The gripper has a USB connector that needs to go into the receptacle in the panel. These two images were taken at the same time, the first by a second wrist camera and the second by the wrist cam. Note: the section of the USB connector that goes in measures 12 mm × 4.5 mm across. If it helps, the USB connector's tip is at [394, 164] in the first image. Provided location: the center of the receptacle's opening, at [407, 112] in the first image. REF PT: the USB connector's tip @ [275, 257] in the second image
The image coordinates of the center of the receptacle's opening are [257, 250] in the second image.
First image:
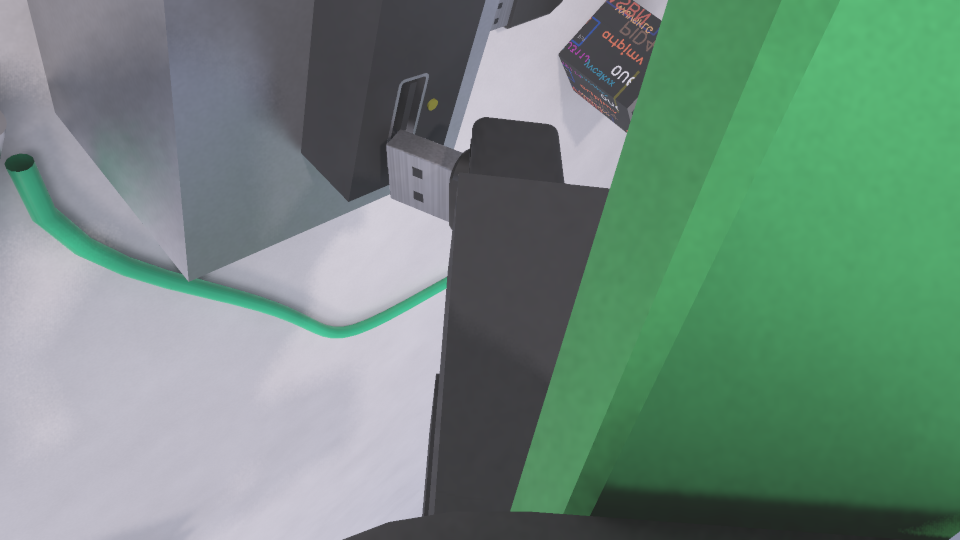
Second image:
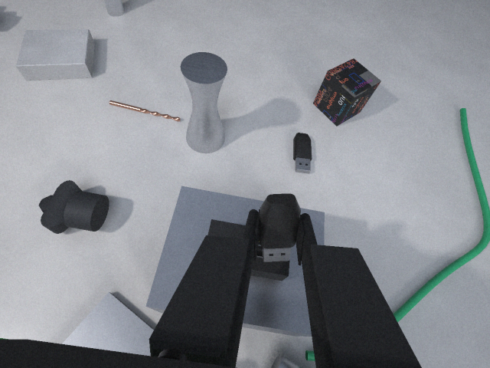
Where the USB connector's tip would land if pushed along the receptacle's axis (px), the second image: [275, 258]
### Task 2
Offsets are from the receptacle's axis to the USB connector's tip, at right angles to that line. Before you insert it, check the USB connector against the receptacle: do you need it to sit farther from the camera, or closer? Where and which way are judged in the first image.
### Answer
Closer
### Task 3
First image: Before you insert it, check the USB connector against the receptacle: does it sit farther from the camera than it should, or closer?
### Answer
Farther
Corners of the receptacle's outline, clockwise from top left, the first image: [402, 83], [426, 75], [411, 138], [388, 147]
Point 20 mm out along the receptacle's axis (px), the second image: [265, 237]
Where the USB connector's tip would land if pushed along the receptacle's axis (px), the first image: [387, 157]
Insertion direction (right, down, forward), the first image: [-0.67, -0.66, 0.33]
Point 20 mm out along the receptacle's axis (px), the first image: [493, 191]
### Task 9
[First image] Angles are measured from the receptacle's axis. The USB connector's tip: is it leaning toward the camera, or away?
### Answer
toward
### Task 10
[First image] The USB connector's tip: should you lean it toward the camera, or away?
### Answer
away
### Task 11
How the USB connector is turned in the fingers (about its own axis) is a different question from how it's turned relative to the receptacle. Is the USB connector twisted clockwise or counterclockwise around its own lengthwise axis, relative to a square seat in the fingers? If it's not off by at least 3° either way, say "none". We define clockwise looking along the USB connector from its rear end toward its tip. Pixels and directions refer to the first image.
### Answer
Counterclockwise
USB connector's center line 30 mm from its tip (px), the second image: [279, 213]
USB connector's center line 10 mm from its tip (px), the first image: [448, 185]
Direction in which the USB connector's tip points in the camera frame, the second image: [0.02, 0.74, 0.67]
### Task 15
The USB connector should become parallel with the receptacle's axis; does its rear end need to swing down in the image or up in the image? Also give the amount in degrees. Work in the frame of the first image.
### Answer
Down, 20.5°
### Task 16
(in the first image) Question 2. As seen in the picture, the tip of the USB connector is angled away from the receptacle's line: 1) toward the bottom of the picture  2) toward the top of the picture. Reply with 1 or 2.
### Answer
1
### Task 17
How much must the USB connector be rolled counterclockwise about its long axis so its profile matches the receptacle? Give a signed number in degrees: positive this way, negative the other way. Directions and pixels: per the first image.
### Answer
-10.0
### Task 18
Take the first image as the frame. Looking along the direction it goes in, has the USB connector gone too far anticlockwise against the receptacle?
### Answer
Yes
